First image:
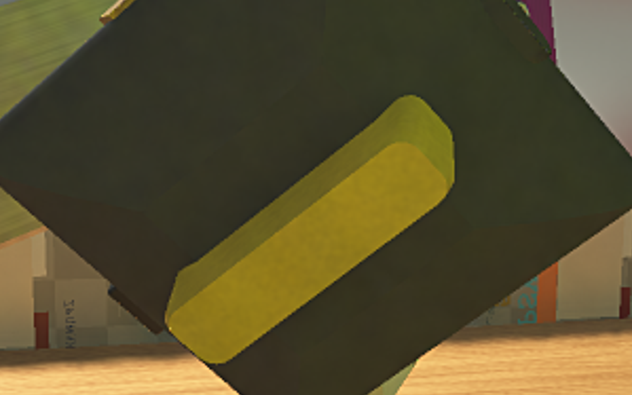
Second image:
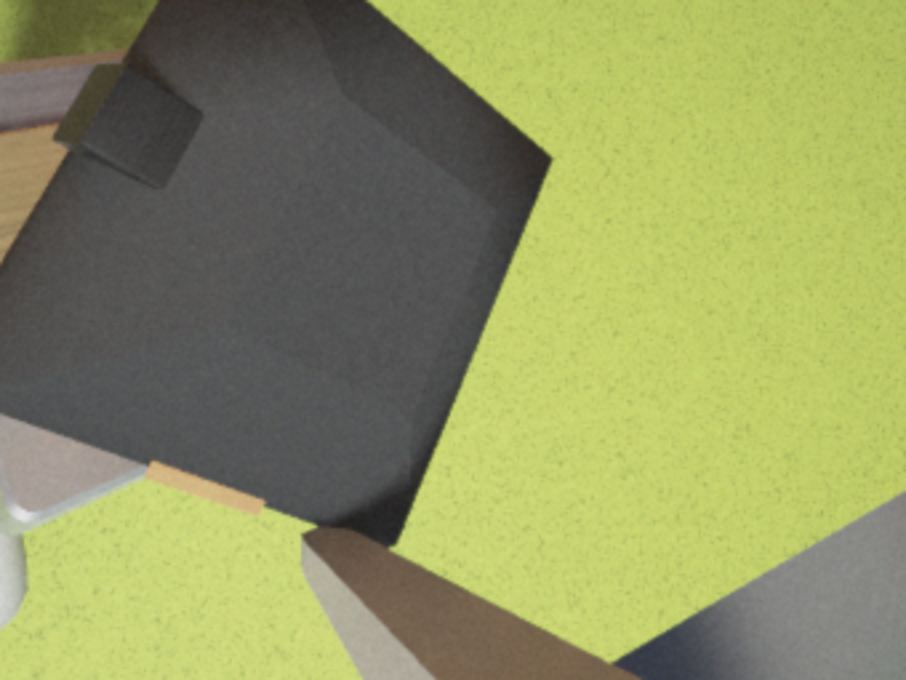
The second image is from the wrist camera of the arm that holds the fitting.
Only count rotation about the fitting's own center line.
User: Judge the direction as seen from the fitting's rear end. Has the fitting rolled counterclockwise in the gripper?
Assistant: no
